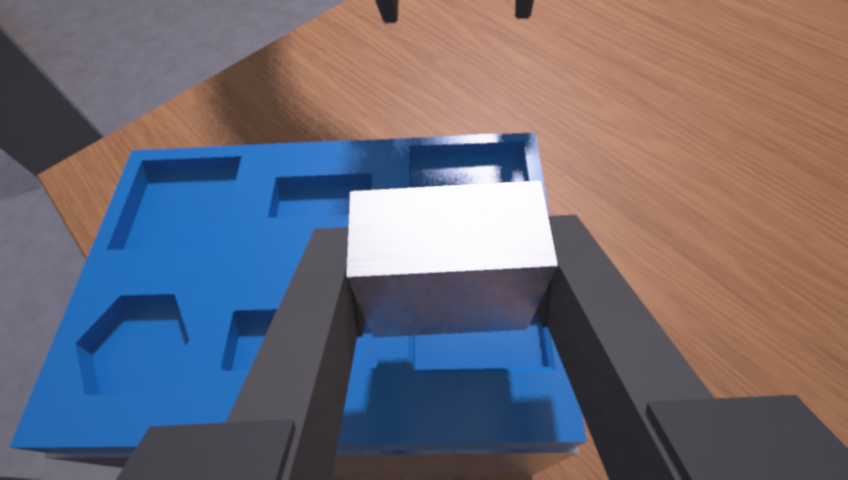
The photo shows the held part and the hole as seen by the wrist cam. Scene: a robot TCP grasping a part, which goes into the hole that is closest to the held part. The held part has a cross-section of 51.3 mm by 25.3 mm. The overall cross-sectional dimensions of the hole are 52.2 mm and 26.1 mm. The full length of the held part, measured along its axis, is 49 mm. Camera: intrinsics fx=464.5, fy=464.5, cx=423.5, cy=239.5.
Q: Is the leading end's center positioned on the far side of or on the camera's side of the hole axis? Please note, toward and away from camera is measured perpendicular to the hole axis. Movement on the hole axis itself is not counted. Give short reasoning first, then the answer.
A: Leading end at [447, 298], hole at [478, 333]
Gap along the axis ≈ 28.5 mm
Pushed straight in, it lands at [448, 326]
Its miss has a component of 5.4 px away from the camera
Scale that way ≈ 2.41 px/mm
Offset = 5.4 / 2.41 = 2.2 mm
Answer: Far side

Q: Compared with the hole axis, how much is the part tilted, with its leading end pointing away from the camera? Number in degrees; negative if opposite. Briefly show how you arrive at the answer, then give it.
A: Leading end at [447, 298]
30 mm back along its center line: [447, 259]
If it were straight, that would be at [445, 258]
The difference has a component of 1.5 px towards the camera
At about 3.03 px/mm, that's 1.5 / 3.03 = 0.5 mm
Its upper end leans asin(0.5 / 30) = 1° that way, so its leading end points away from the camera
Answer: 1

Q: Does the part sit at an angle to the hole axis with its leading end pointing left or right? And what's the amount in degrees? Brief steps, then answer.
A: Leading end at [447, 298]
30 mm back along its center line: [447, 259]
If it were straight, that would be at [445, 258]
The difference has a component of 2.4 px right
At about 3.42 px/mm, that's 2.4 / 3.42 = 0.7 mm
Its upper end leans asin(0.7 / 30) = 1° that way, so its leading end points left
Answer: 1° left

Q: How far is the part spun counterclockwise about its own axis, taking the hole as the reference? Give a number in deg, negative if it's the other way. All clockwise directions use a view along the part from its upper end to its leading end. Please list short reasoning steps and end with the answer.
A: Across its leading end, its midline runs from [373, 302] to [521, 294]
Matched to the hole, that would run from [374, 300] to [521, 297]
So it's rolled about 2° counterclockwise
Answer: 2

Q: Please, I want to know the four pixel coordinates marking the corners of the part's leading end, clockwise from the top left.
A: [374, 269], [516, 262], [526, 329], [373, 337]

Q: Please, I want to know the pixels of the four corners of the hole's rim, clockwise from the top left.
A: [413, 304], [540, 301], [549, 365], [412, 368]

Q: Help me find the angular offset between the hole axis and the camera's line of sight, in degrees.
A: 19
